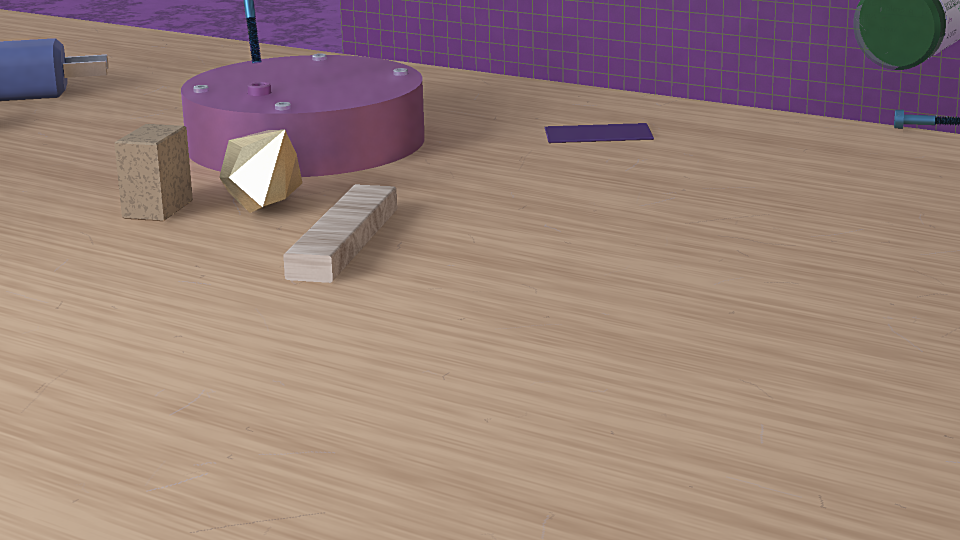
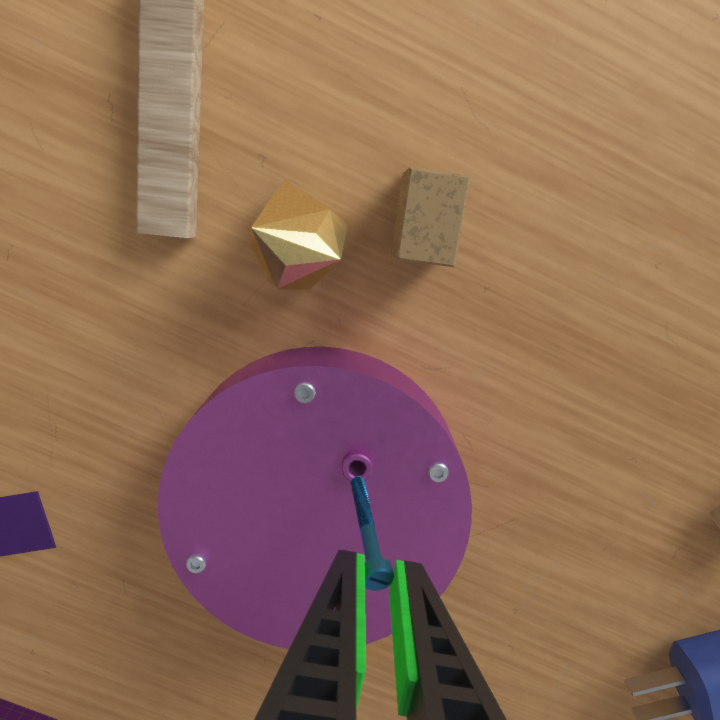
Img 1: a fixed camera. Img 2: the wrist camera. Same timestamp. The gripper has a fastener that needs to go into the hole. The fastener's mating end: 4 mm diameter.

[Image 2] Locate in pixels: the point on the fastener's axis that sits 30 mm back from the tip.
[376, 571]
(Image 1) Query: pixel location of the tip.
[256, 62]
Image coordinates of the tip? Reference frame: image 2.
[357, 481]
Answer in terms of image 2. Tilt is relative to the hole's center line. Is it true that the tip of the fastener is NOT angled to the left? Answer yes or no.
no
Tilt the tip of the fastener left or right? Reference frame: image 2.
Right
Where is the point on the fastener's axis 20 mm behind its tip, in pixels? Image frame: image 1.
[249, 10]
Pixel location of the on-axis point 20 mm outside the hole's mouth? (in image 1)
[255, 32]
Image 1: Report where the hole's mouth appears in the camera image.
[258, 84]
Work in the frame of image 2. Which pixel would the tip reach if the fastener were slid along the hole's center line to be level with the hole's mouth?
[357, 468]
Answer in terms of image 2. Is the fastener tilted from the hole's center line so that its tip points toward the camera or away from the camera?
Toward
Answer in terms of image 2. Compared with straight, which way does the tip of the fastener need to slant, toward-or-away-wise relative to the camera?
Away from the camera
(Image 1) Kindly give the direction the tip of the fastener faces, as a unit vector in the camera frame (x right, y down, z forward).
[0.13, 0.99, 0.01]
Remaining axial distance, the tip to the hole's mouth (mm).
8.4 mm
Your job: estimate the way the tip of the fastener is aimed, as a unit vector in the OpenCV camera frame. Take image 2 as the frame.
[-0.15, -0.53, 0.84]
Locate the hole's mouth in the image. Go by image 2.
[357, 469]
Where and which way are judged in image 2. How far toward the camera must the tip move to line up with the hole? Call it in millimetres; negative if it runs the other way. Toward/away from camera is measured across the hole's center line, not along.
-0.3
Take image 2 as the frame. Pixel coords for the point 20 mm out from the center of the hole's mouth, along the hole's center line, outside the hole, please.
[356, 502]
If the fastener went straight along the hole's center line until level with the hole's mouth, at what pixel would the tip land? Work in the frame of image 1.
[258, 84]
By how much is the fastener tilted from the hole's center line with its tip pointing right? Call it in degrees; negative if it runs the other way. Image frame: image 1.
4
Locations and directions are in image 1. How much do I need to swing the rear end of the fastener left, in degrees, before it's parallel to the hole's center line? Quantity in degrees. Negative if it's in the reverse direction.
-4
